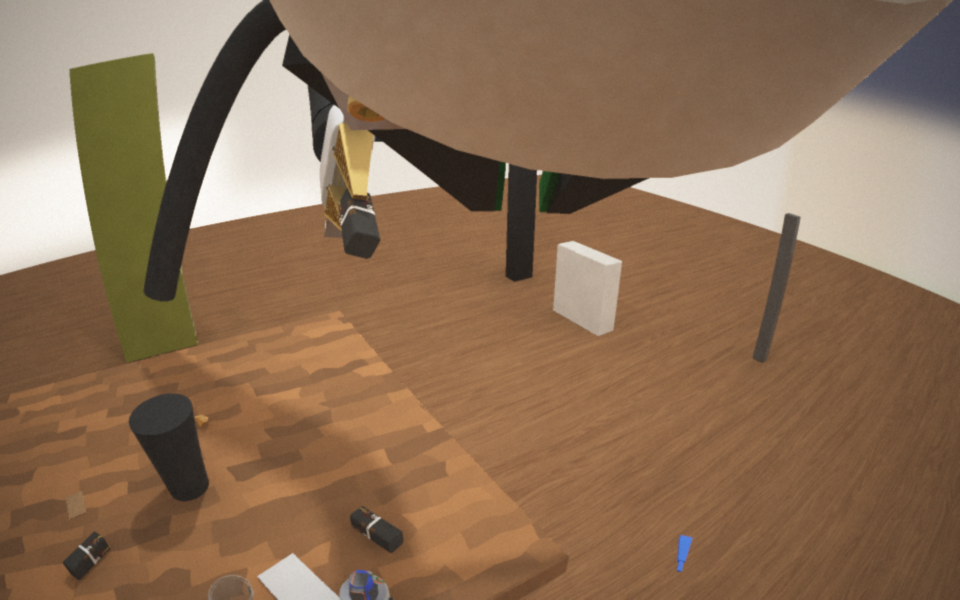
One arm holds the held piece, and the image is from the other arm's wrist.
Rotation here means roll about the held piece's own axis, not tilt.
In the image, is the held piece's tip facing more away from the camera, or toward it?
toward

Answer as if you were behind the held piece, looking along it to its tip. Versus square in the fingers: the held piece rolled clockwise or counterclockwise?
counterclockwise

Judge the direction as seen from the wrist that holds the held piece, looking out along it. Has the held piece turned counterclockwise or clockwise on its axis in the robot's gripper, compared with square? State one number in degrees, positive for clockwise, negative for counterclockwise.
-13.5

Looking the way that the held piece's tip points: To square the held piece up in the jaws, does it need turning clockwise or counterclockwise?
clockwise

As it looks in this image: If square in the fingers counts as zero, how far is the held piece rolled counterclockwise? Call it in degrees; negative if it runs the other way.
-13.5
